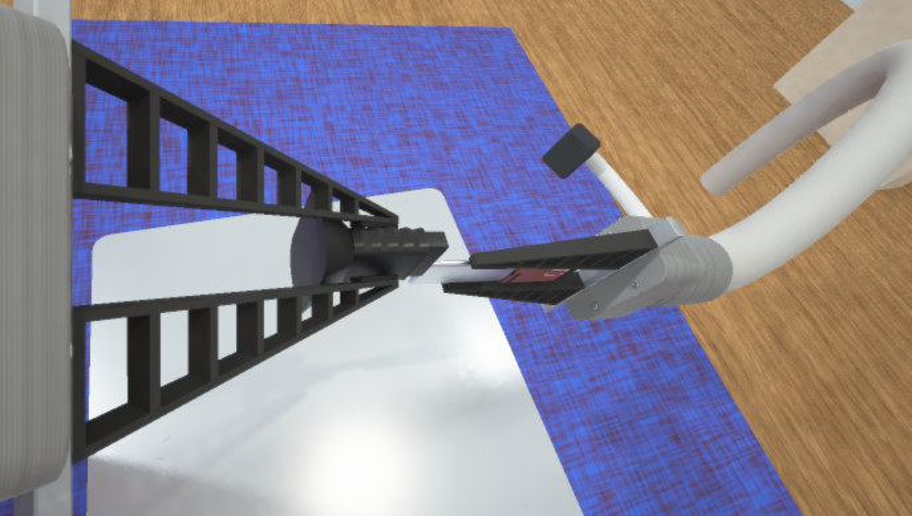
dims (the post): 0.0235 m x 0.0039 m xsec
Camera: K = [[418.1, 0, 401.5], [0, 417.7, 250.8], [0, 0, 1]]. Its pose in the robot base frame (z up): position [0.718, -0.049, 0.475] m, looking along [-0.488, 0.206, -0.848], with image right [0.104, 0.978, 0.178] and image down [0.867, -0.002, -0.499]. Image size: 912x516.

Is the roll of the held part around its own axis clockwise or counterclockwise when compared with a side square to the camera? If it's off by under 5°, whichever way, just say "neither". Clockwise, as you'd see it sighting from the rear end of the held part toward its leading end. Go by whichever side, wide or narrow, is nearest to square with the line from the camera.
Counterclockwise
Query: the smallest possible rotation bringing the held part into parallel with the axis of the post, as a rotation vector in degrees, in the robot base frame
[0, 0, 0]
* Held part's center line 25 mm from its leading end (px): [384, 255]
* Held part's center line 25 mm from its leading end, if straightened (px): [384, 255]
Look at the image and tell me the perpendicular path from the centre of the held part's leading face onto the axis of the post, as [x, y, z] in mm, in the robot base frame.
[-4.4, -7.5, -27.4]
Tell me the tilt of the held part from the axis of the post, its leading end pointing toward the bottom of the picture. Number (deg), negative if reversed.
0
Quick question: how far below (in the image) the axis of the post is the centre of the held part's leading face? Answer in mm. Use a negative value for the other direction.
-8.9
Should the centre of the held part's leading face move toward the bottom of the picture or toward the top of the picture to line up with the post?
Down
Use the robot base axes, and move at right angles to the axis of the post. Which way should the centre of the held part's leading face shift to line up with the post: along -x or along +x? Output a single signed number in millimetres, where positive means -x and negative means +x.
4.4
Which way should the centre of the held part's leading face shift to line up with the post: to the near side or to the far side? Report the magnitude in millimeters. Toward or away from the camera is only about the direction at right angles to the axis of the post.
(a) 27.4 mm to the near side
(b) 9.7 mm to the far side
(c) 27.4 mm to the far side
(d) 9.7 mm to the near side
c
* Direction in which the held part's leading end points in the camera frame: [0.88, 0.00, 0.47]
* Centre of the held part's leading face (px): [432, 254]
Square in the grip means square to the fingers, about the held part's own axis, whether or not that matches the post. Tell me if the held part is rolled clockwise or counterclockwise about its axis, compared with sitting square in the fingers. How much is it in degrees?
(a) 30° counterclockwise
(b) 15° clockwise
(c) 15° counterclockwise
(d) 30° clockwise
a
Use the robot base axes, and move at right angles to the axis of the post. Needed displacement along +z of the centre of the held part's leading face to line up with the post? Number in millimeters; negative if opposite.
-27.4
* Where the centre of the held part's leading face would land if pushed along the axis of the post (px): [445, 254]
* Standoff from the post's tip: 7.0 mm
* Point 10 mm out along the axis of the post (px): [399, 273]
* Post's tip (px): [416, 273]
